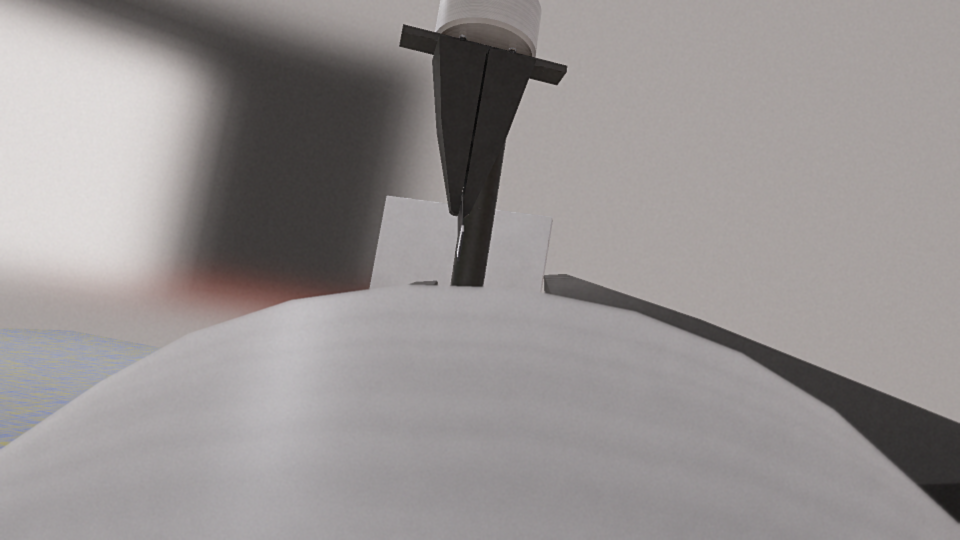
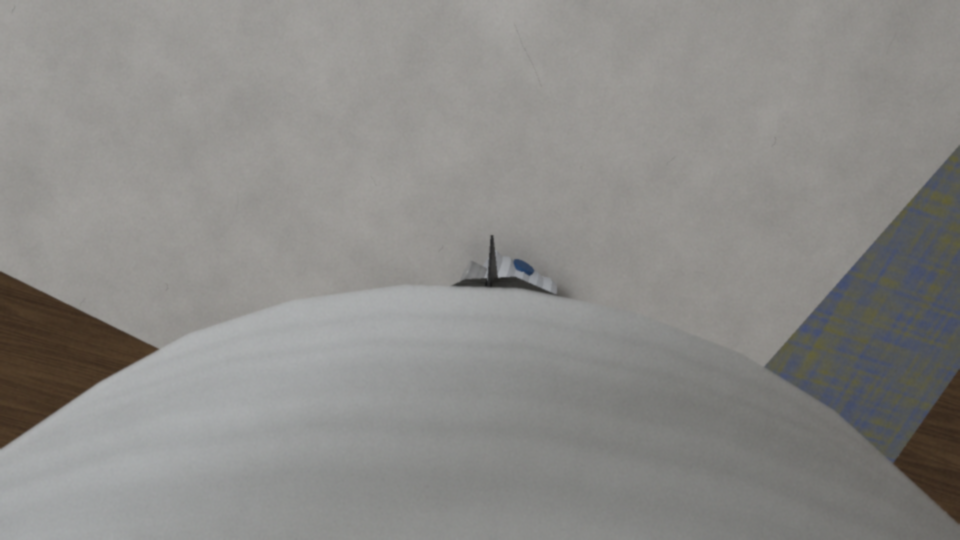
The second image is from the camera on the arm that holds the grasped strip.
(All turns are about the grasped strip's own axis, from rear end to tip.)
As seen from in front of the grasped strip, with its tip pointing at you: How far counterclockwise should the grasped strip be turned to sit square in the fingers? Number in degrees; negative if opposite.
-5
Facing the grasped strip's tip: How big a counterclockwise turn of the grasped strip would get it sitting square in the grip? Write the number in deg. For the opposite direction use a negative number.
-5
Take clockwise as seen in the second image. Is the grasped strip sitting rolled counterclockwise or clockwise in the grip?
clockwise
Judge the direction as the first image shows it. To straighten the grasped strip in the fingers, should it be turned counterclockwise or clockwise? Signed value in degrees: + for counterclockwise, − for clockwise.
-5
